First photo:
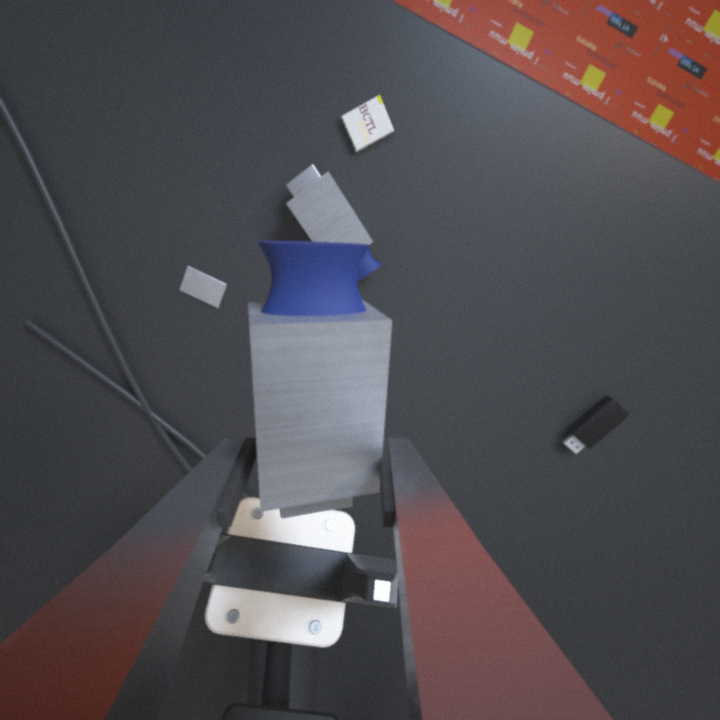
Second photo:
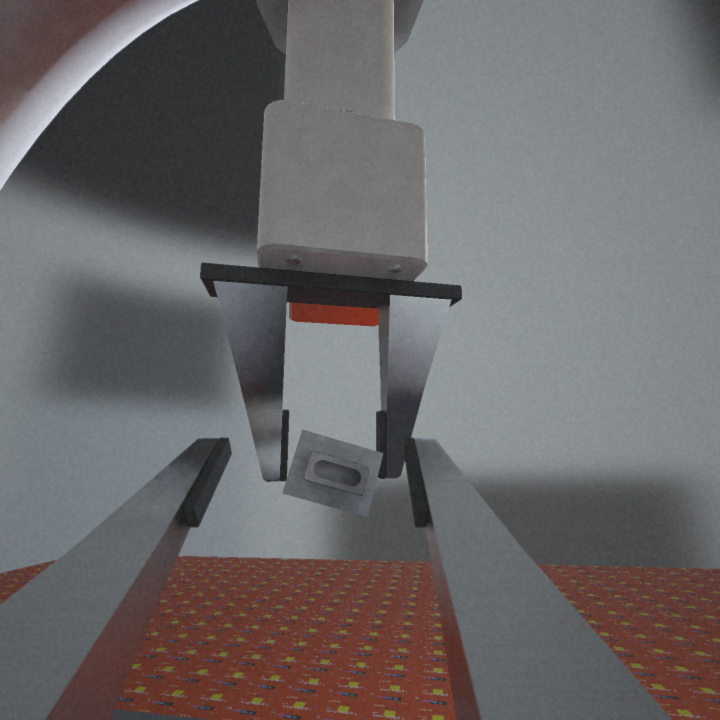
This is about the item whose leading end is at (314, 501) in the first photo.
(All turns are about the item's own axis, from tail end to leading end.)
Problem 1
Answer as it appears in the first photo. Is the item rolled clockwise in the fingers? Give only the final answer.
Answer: no

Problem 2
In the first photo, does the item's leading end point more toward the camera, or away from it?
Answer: away

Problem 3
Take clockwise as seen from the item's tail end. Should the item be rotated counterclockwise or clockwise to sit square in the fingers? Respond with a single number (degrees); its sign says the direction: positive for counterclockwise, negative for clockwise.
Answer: -16.4
